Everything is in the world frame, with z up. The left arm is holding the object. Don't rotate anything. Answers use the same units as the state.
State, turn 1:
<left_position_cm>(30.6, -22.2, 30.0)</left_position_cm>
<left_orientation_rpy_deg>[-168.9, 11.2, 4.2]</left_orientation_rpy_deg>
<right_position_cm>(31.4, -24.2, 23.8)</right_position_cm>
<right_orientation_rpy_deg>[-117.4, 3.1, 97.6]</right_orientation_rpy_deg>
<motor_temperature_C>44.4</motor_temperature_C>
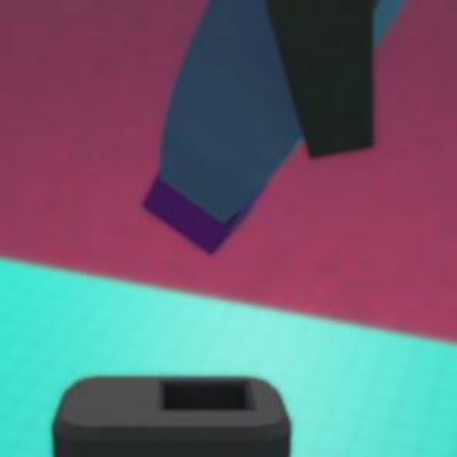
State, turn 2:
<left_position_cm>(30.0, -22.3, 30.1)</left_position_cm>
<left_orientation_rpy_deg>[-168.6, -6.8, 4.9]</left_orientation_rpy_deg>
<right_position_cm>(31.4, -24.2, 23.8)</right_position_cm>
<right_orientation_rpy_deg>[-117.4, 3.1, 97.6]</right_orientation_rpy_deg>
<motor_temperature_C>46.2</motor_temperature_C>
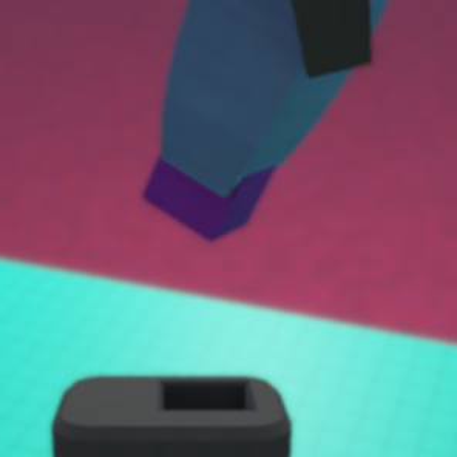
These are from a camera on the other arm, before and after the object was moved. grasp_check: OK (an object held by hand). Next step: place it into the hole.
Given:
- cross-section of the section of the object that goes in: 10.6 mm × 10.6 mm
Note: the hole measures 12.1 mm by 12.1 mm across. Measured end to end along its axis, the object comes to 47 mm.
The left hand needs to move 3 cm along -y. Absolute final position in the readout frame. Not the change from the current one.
(30.0, -25.3, 30.1)
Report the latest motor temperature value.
46.2 C
